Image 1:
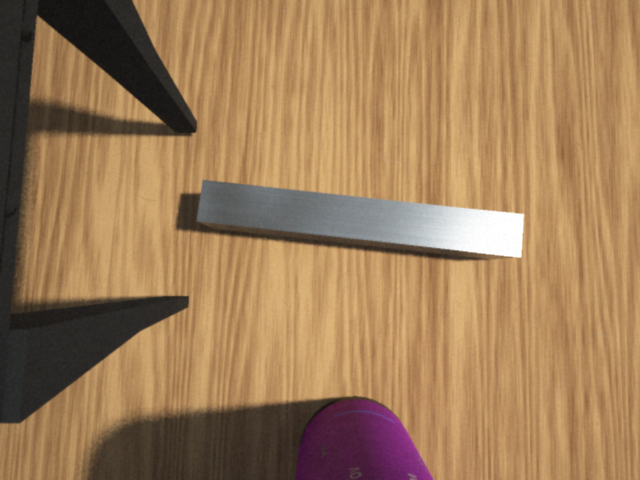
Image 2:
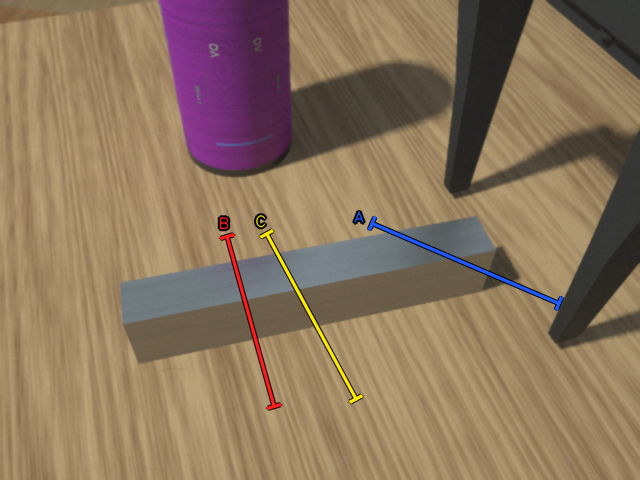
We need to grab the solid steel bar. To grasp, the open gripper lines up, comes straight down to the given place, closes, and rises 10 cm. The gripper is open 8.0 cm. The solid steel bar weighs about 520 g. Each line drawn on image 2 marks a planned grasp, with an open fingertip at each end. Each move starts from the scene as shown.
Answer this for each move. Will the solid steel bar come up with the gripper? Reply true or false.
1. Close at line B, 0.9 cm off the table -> true
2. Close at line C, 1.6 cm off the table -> true
